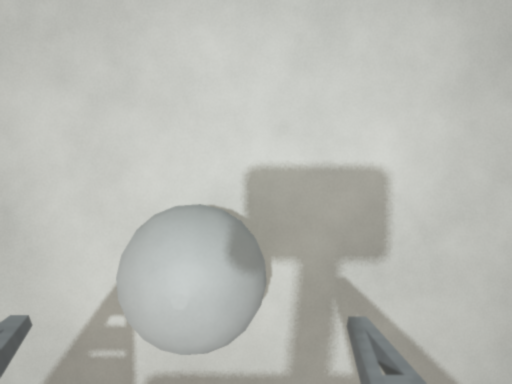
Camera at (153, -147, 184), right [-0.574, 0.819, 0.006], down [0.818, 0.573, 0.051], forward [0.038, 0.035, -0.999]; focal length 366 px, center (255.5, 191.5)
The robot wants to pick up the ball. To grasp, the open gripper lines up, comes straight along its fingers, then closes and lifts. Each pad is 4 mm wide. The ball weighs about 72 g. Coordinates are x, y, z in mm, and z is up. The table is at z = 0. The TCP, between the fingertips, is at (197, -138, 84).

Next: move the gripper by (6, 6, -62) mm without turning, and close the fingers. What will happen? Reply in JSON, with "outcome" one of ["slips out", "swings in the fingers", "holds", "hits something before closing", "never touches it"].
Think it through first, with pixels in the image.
Open fingertips: (117, 282) and (314, 283)
Their height above the table: 22 mm
Way in: clear.
The fingers overlap it by 35 mm from their tips.
Width at the pads: 58 mm
Once gripped, the pads press on it about 10° from head-on.
Weight: about 72 g
Center of mass: (193, 276)
The pads can hold that.
Answer: {"outcome": "holds"}

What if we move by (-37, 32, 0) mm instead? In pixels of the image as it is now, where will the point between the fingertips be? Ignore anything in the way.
(360, 275)

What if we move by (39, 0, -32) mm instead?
(145, 370)

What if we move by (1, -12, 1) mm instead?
(151, 300)

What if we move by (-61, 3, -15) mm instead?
(316, 149)
